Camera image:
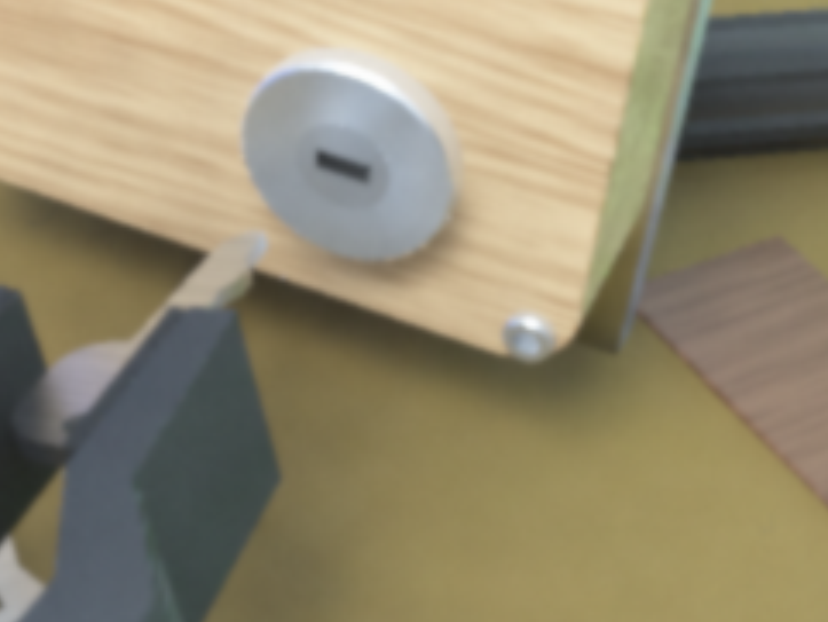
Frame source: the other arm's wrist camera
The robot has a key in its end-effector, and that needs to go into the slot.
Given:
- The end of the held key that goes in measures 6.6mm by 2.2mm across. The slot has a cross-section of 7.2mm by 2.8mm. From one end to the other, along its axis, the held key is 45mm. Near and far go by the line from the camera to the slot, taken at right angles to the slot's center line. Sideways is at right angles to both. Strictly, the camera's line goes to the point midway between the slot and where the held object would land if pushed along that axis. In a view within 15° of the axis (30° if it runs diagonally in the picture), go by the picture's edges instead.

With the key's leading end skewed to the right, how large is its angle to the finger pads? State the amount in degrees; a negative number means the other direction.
2
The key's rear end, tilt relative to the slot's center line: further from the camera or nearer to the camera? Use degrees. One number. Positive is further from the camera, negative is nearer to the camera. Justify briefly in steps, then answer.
Leading end at [258, 238]
30 mm back along its center line: [134, 378]
If it were straight, that would be at [143, 389]
The difference has a component of 3.2 px nearer to the camera
At about 5.71 px/mm, that's 3.2 / 5.71 = 0.6 mm
Its rear end leans asin(0.6 / 30) = 1° that way, so its leading end points further from the camera
=> -1
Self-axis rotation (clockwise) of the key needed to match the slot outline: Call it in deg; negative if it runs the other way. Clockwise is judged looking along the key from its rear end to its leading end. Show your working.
Across its leading end, its midline runs from [257, 231] to [260, 246]
Matched to the slot, that would run from [259, 231] to [258, 245]
So it's rolled about 17° anticlockwise
=> 17
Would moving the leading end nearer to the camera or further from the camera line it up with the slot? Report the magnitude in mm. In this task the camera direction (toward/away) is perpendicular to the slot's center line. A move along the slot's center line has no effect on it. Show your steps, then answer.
Leading end at [258, 238], slot at [342, 166]
Gap along the axis ≈ 11.1 mm
Pushed straight in, it lands at [296, 189]
Its miss has a component of 45.8 px further from the camera
Scale that way ≈ 5.94 px/mm
Offset = 45.8 / 5.94 = 7.7 mm
=> Nearer, 7.7 mm
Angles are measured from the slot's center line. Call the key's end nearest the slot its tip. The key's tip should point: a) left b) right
a
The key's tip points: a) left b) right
b
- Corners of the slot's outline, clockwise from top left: [317, 148], [370, 166], [368, 184], [315, 166]
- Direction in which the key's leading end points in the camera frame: [0.47, -0.55, 0.69]
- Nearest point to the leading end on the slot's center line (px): [305, 216]
